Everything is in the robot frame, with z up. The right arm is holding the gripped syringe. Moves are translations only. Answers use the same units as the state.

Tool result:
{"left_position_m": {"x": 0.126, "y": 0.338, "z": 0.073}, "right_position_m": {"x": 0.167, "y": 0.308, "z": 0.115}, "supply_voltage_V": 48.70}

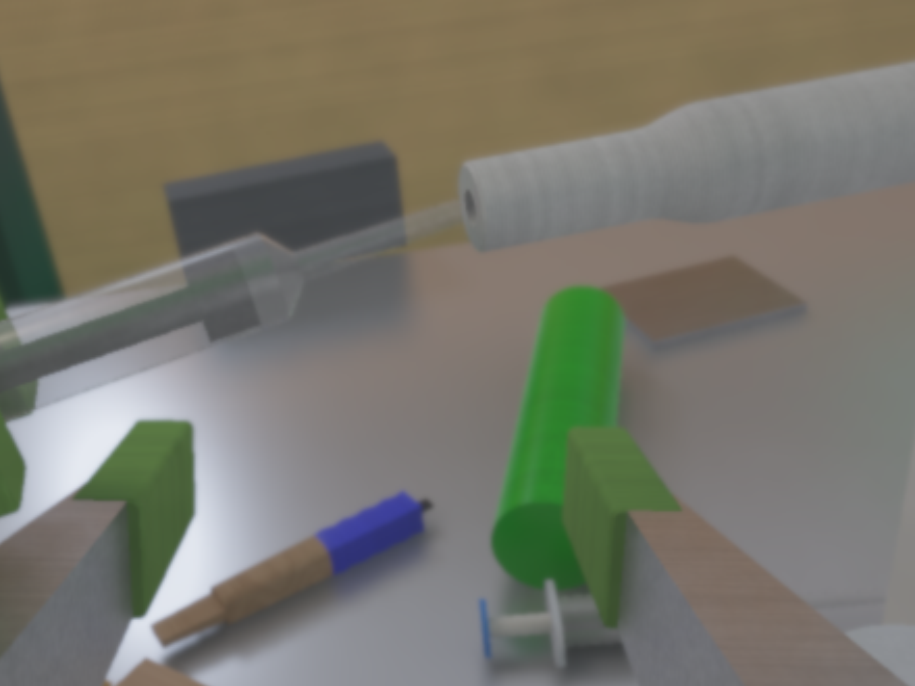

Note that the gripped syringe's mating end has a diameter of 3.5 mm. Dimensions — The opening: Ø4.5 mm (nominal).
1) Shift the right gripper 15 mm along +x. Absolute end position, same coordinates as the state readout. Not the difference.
{"x": 0.182, "y": 0.308, "z": 0.115}
